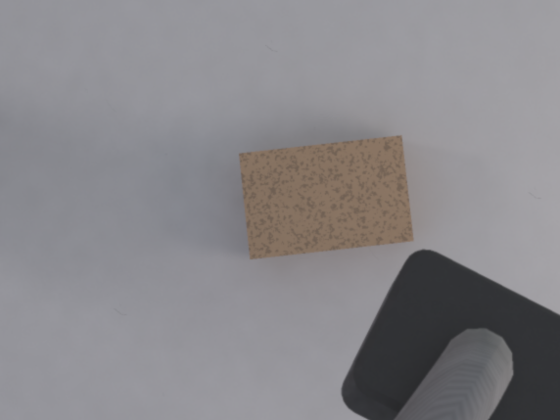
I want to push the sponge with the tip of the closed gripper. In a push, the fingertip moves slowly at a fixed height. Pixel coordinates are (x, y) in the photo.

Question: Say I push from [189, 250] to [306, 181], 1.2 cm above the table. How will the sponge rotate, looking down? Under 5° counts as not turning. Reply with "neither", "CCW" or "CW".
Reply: CW
